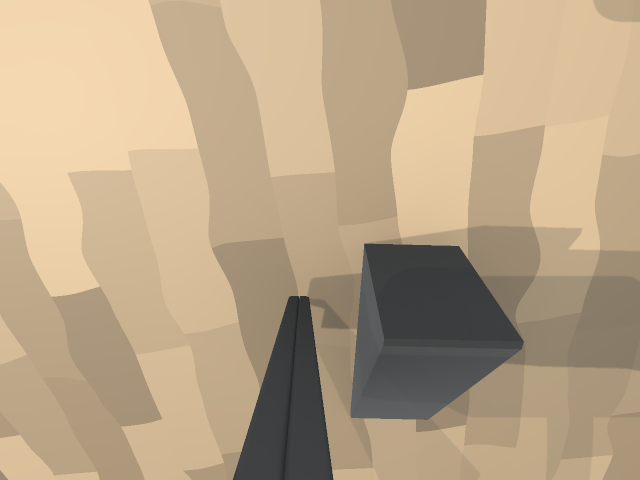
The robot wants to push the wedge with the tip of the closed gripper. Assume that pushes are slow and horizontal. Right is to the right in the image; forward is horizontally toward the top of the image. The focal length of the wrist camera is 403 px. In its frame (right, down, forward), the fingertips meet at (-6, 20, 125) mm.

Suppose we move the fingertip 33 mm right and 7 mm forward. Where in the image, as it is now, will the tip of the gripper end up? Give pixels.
(406, 286)

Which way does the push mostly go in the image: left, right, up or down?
right

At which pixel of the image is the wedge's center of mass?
(411, 343)

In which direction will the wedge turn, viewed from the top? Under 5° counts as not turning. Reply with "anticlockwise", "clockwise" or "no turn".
clockwise

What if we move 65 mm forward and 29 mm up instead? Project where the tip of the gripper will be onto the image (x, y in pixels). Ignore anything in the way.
(282, 93)

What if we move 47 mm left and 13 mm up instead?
(129, 330)

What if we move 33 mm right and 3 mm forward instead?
(407, 296)
